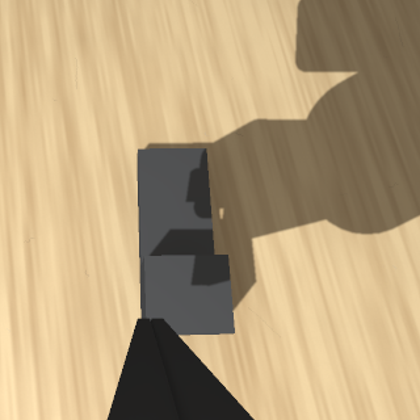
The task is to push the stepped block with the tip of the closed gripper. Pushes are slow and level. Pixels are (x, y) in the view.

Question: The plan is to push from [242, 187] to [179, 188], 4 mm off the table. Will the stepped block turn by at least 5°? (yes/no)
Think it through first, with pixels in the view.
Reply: In the view, it goes mostly left.
The center of mass is at [178, 261]. Projected to the push's height, it's at [175, 264].
The push's line passes above the center of mass.
Pushing left, above the center of mass, turns it counterclockwise.
Answer: yes
